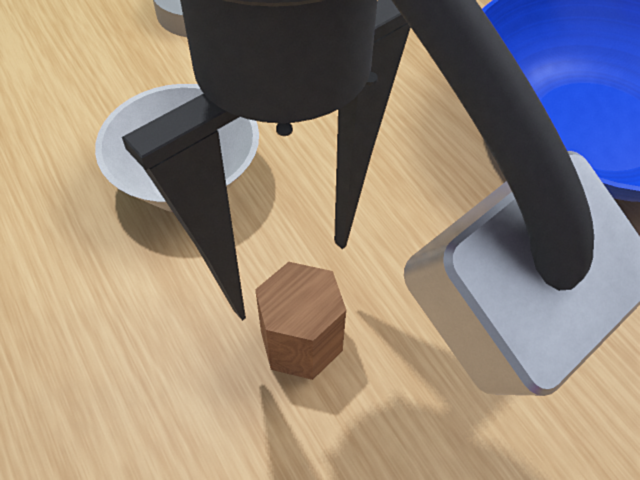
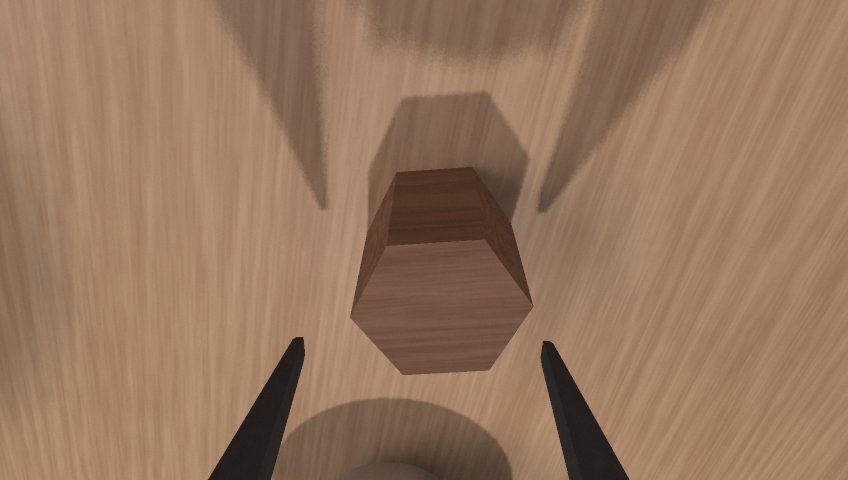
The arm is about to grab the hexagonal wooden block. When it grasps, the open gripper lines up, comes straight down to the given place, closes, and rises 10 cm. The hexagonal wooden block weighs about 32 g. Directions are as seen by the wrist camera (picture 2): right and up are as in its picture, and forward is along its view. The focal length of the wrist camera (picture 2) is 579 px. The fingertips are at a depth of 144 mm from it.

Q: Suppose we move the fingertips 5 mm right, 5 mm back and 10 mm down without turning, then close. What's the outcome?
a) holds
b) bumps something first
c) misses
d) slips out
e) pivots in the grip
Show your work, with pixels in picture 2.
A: Open fingertips: [320, 391] and [565, 395]
Their height above the table: 52 mm
Way in: clear.
Between the pads: nothing. They close 8 mm short of it.
Answer: c

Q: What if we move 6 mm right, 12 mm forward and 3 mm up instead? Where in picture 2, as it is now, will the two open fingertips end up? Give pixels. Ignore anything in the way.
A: [336, 325] and [555, 329]

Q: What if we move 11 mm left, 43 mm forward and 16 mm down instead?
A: [297, 369] and [479, 372]

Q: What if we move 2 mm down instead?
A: [304, 353] and [541, 357]

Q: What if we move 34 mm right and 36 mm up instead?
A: [440, 201] and [678, 205]

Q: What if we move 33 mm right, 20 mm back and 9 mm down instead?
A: [438, 402] and [714, 407]

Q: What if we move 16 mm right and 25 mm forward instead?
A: [376, 329] and [578, 332]
